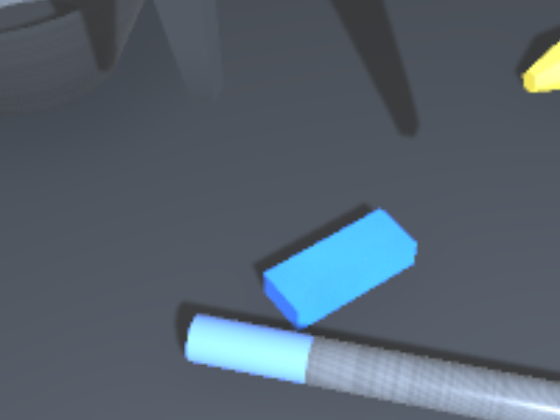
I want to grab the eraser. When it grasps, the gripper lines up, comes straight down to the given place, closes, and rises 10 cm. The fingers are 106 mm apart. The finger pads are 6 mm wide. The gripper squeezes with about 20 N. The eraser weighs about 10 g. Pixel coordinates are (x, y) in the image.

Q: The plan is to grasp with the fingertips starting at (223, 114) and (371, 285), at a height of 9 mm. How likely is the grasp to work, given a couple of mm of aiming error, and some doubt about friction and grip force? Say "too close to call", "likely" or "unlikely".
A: too close to call
